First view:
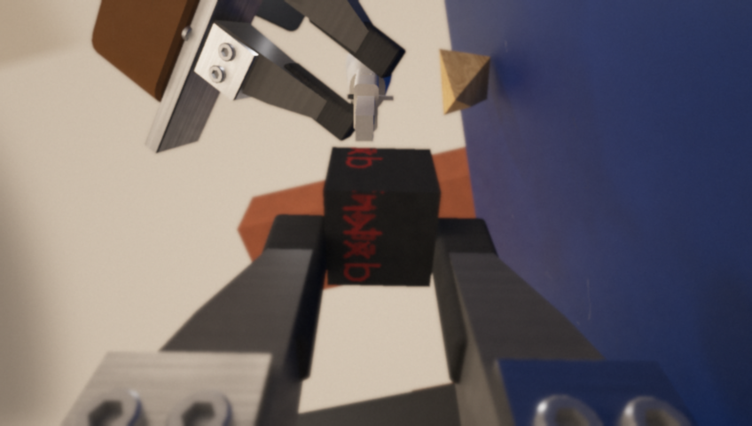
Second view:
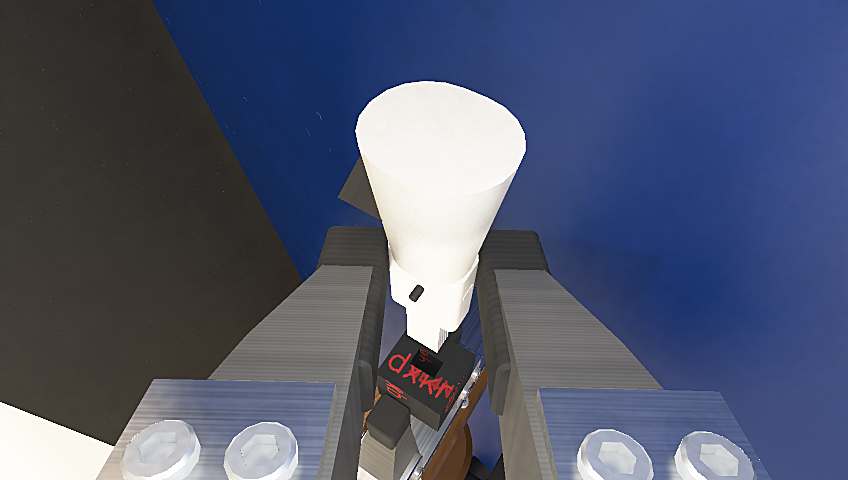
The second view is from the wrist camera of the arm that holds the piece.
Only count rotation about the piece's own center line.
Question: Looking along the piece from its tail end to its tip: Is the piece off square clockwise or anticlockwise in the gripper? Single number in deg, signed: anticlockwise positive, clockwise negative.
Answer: -31.4

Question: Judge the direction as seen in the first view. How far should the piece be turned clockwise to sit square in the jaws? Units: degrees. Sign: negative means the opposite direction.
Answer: +31.4
